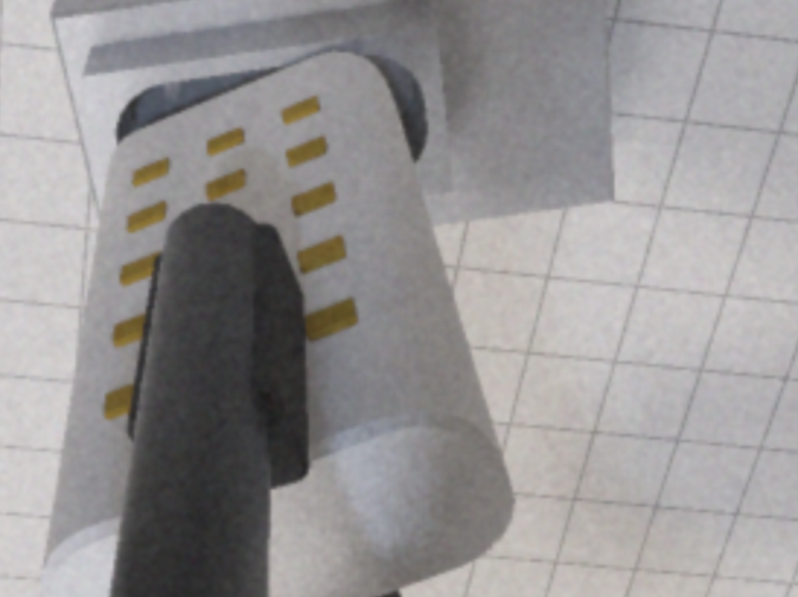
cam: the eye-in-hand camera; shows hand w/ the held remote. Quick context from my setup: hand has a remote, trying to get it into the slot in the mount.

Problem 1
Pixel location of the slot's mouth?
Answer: [271, 135]

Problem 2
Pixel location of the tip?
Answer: [252, 144]

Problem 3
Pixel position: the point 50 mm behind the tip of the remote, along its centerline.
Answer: [263, 344]

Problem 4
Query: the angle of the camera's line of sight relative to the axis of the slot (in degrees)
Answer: 25 deg

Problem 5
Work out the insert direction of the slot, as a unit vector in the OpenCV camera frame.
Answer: [-0.02, -0.44, 0.90]

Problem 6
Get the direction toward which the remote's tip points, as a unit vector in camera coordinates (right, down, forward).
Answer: [-0.04, -0.44, 0.90]

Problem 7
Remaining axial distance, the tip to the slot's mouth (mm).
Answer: 2 mm

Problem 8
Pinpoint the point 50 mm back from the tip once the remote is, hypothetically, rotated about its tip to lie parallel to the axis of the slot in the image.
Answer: [250, 346]

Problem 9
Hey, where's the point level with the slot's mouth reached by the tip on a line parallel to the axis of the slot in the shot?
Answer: [252, 139]

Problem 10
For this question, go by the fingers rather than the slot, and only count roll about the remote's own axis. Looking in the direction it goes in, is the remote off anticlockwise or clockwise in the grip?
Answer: anticlockwise

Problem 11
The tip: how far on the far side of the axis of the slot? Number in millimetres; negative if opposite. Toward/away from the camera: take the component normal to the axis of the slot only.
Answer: 1

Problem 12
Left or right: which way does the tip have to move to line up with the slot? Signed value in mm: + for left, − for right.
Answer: -3

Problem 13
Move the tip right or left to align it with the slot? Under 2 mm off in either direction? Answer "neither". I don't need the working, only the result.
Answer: right

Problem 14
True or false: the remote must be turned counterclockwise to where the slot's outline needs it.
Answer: False
